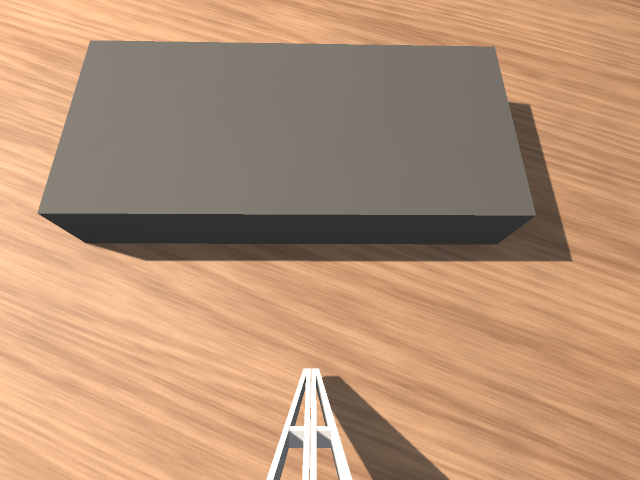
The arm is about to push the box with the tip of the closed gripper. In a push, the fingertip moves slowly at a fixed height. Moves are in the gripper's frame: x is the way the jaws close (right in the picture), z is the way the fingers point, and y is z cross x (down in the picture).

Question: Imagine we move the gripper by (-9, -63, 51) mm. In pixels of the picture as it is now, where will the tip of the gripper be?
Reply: (294, 180)

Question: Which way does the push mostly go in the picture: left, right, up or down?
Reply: up

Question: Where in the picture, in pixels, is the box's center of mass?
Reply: (294, 142)

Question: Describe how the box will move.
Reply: It slides along with almost no turn.
